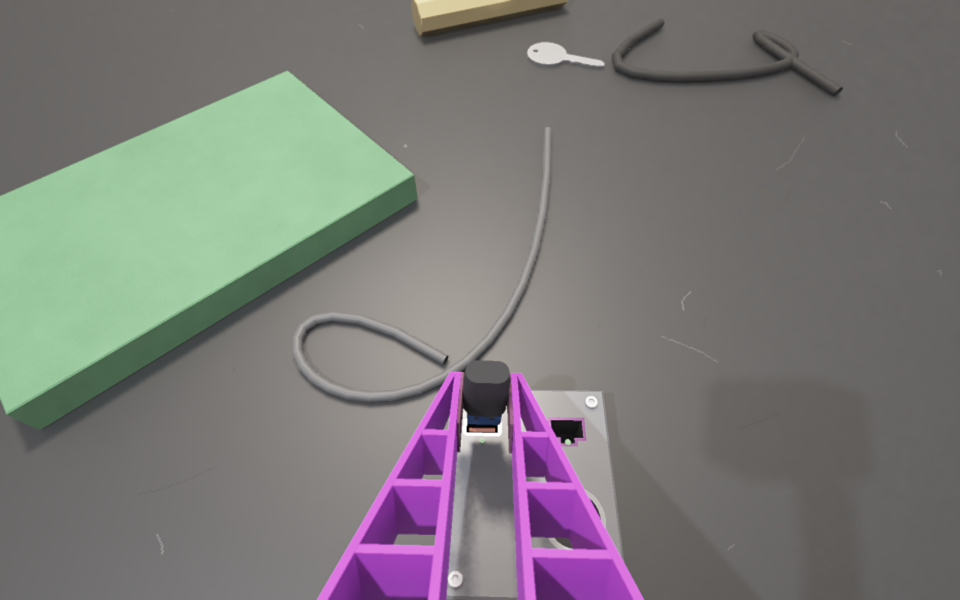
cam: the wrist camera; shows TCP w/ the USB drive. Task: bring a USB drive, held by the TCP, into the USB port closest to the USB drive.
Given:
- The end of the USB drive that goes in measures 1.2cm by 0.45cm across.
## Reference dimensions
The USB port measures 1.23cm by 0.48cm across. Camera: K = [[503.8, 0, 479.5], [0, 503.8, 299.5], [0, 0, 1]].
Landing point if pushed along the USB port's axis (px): [483, 430]
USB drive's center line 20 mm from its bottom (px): [485, 396]
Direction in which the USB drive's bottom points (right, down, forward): [-0.02, 0.56, 0.83]
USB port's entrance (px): [482, 427]
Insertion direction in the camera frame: [0.00, 0.56, 0.83]
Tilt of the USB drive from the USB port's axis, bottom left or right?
Left
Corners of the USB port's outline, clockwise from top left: [466, 420], [498, 421], [498, 433], [465, 432]
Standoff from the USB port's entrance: 12.0 mm
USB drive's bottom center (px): [483, 418]
